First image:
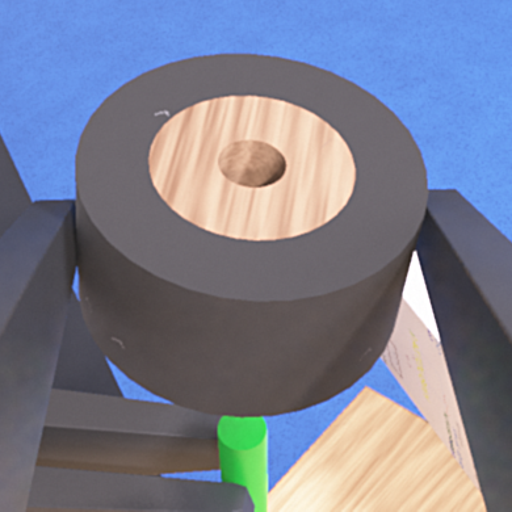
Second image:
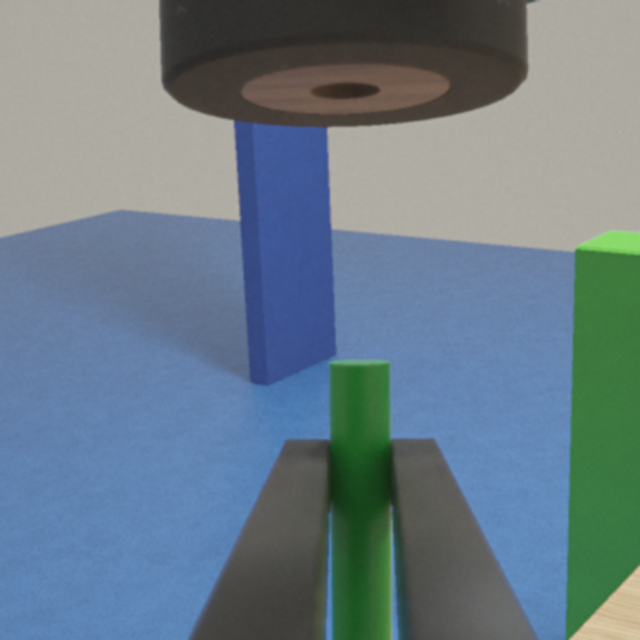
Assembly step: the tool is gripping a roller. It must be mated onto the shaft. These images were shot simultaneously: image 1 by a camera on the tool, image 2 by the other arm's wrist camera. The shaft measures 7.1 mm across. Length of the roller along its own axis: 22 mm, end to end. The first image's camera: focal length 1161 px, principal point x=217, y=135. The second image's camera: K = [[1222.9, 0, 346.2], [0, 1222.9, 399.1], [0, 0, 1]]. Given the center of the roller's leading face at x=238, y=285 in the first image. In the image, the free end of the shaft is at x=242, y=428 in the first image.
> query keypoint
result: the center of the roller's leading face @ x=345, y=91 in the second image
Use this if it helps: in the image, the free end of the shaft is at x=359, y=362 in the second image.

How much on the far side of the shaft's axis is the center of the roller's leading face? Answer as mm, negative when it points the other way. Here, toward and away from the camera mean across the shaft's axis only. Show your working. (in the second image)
The second image: leading end at x=345, y=91, shaft at x=359, y=362
The first image: leading end at x=238, y=285, shaft at x=242, y=428
Let g be the gap along the axis, d the offset away from the second image's camera, and s the offset to the right in the second image
s ≈ -1.3 mm
In the second image it looks 30.1 mm out along the axis: 1.0 g + 0.08 d = 30.1
In the first image it looks 0.2 mm across the axis (right is positive): 0.98 d - 0.19 s = 0.2
Solving: g = 30.1 mm, d = 0.0 mm
=> 0.0
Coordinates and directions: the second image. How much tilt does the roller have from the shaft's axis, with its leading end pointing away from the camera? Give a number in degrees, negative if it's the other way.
-6
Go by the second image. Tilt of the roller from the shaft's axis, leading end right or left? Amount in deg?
Right, 1°
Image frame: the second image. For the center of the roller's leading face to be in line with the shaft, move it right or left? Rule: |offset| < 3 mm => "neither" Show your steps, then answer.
Leading end at x=345, y=91, shaft at x=359, y=362
Gap along the axis ≈ 30.2 mm
Pushed straight on, it lands at x=347, y=362
Its miss has a component of 11.7 px left
Scale that way ≈ 8.78 px/mm
Offset = 11.7 / 8.78 = 1.3 mm
=> neither
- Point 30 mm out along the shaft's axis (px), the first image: x=237, y=294
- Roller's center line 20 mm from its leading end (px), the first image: x=251, y=172
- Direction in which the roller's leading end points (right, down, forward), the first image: [-0.06, 0.74, 0.67]
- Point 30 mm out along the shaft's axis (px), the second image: x=357, y=93
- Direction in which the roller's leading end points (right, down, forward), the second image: [0.03, 1.00, 0.02]
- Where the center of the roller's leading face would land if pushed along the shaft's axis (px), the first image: x=243, y=421
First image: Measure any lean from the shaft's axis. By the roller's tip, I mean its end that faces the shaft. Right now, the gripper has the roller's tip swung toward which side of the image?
Left
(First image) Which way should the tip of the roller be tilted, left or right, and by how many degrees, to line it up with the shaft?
Right, 6 degrees
